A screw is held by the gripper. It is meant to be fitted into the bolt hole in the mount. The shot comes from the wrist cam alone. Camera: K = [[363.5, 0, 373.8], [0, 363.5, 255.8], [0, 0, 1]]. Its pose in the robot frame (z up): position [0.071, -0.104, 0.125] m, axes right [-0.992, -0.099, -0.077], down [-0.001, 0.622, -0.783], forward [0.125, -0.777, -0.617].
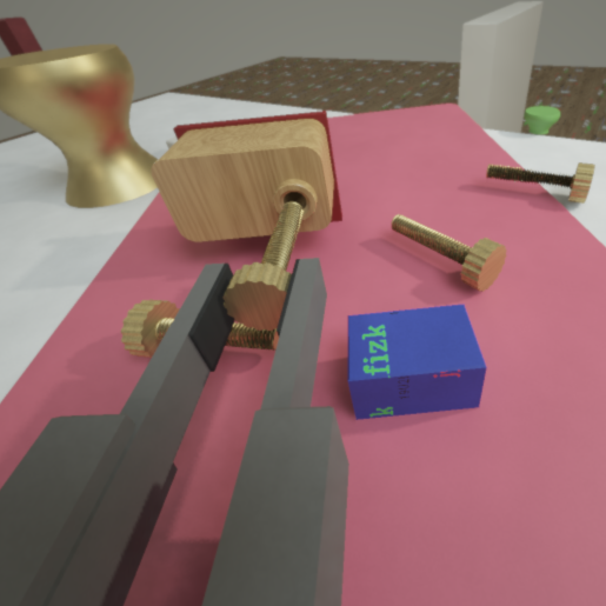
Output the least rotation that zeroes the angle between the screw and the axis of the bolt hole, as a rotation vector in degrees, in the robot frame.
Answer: [0, 0, 4]
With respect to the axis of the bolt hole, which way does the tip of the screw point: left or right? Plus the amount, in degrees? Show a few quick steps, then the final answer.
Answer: Tip at [293, 210]
50 mm back along its center line: [268, 283]
If it were straight, that would be at [276, 282]
The difference has a component of 8.1 px left
At about 2.89 px/mm, that's 8.1 / 2.89 = 2.8 mm
Its rear end leans asin(2.8 / 50) = 3° that way, so its tip points right
Final answer: Right, 3°
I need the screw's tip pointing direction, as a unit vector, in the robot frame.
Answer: [0.09, -1.00, 0.00]
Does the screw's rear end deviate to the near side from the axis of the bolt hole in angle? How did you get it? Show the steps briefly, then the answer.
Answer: Tip at [293, 210]
50 mm back along its center line: [268, 283]
If it were straight, that would be at [276, 282]
The difference has a component of 2.8 px to the far side
At about 2.05 px/mm, that's 2.8 / 2.05 = 1.4 mm
Its rear end leans asin(1.4 / 50) = 2° that way, so its tip points to the near side
Final answer: No
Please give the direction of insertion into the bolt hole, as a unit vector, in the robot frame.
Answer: [0.16, -0.99, 0.00]
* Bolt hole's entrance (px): [294, 203]
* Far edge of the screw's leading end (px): [291, 218]
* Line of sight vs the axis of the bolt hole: 31°
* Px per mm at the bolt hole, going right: 2.2
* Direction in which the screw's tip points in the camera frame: [0.00, -0.62, 0.78]
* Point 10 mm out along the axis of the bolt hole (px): [292, 214]
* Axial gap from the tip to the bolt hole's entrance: 6.2 mm
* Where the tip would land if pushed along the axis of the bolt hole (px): [294, 203]
